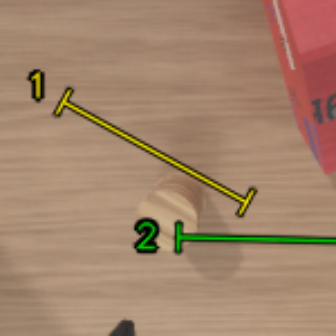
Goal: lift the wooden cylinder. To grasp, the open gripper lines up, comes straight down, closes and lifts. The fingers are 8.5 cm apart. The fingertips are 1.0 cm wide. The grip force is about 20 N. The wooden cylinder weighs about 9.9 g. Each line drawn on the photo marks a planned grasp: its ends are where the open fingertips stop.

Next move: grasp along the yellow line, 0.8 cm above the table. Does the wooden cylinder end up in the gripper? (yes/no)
no
